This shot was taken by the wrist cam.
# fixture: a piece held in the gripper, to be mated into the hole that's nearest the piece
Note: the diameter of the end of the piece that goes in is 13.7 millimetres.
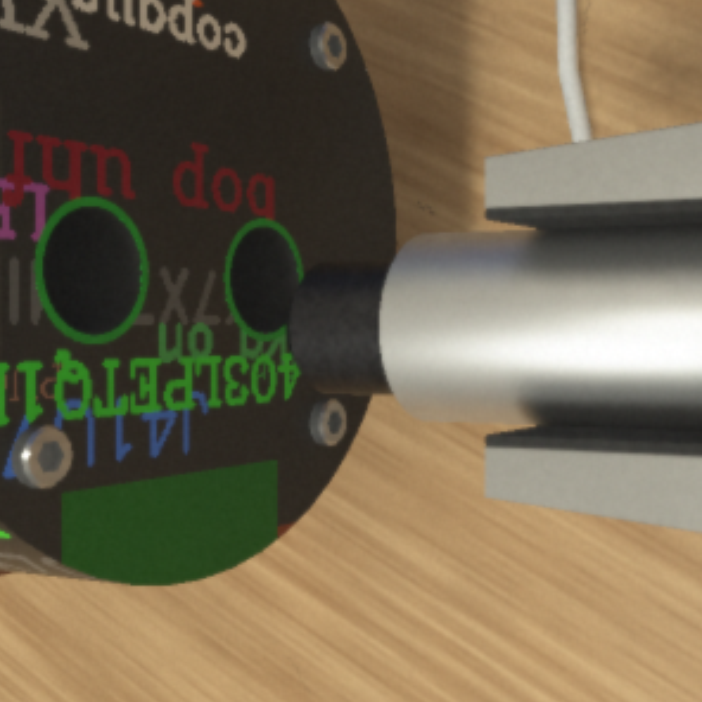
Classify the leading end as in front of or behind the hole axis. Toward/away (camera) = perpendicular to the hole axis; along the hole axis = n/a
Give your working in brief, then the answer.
Leading end at (314, 327), hole at (94, 270)
Gap along the axis ≈ 28.0 mm
Pushed straight in, it lands at (110, 327)
Its miss has a component of 14.5 px away from the viewer
Scale that way ≈ 6.79 px/mm
Offset = 14.5 / 6.79 = 2.1 mm
Answer: Behind
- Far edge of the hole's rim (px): (141, 271)
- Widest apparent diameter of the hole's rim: 129 px
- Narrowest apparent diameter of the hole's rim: 99 px
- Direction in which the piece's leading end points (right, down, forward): [-0.91, 0.00, 0.41]
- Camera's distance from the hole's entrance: 14.6 cm
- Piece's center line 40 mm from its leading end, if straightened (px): (680, 327)
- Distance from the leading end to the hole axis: 6.7 mm
